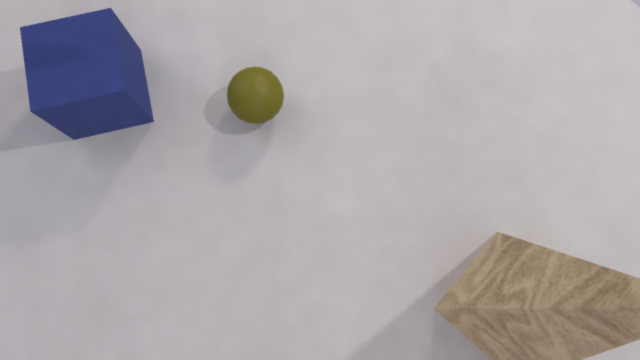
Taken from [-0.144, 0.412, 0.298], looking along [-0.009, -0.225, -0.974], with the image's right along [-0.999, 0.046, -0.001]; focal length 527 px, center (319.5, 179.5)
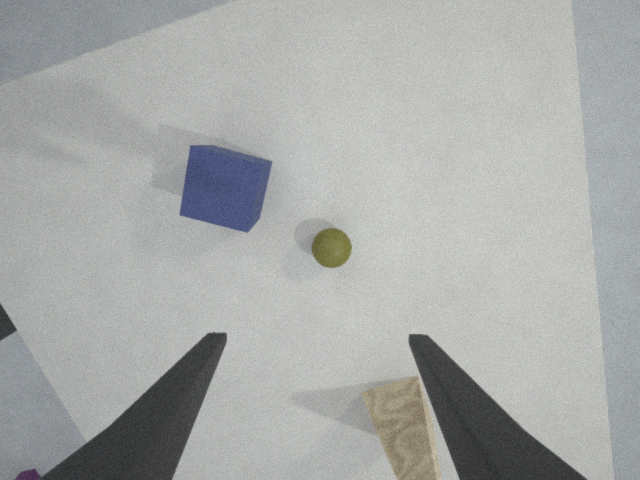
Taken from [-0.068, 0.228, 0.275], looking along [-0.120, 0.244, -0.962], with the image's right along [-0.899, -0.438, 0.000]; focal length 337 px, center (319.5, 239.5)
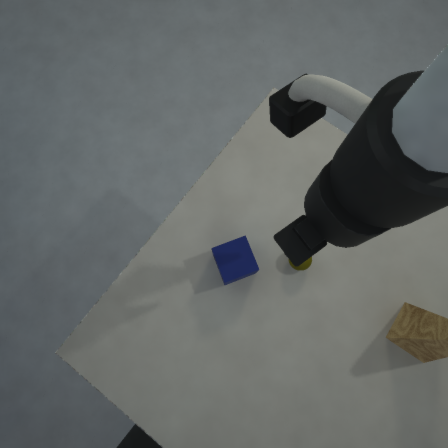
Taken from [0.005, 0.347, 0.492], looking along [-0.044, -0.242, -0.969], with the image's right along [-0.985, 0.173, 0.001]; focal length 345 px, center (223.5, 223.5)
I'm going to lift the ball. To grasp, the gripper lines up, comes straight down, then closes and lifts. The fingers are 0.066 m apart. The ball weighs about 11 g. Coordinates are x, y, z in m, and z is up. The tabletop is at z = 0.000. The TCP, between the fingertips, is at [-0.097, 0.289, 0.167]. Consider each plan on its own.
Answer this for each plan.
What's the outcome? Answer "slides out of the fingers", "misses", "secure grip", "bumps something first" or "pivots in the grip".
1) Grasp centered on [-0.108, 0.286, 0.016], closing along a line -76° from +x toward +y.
secure grip
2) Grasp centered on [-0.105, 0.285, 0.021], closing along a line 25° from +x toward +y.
slides out of the fingers
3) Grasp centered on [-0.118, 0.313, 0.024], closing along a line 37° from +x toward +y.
misses
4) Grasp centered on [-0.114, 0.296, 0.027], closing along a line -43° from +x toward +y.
slides out of the fingers
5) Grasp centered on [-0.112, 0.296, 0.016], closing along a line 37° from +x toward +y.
secure grip
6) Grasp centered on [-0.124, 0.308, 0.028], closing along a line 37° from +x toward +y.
misses
